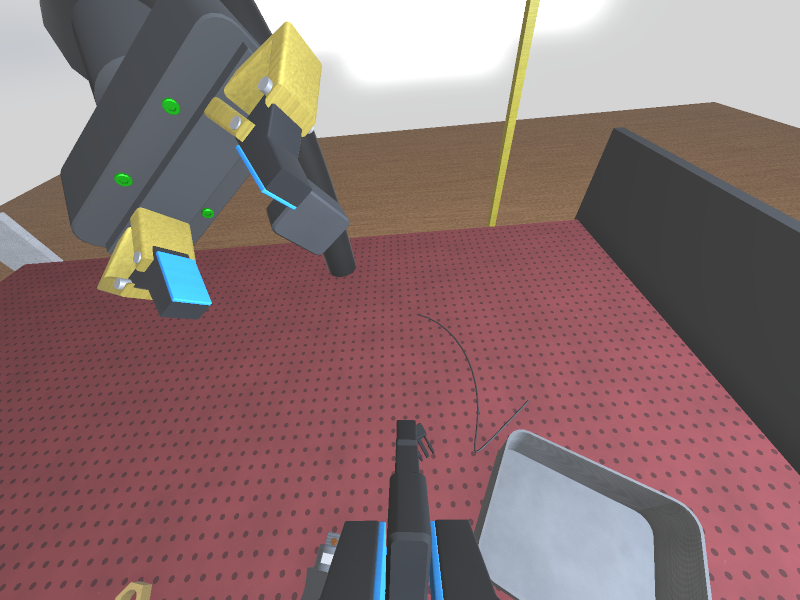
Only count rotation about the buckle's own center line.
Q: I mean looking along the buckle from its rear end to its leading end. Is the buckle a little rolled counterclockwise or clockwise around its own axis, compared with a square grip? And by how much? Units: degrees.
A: Clockwise, 3 deg
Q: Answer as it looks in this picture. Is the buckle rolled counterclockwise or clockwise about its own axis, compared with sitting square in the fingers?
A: Clockwise
